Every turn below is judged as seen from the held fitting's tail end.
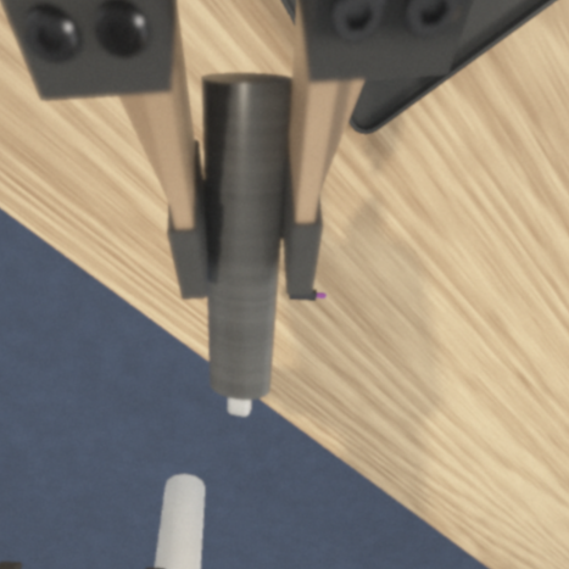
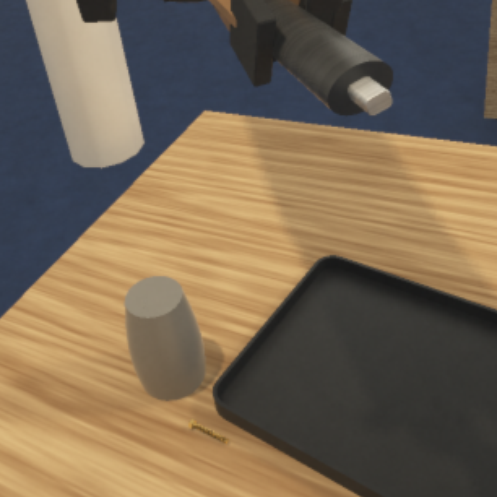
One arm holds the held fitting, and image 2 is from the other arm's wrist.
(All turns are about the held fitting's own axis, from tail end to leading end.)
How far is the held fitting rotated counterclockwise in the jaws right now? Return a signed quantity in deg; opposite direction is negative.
-16
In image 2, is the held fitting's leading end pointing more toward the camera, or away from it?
toward
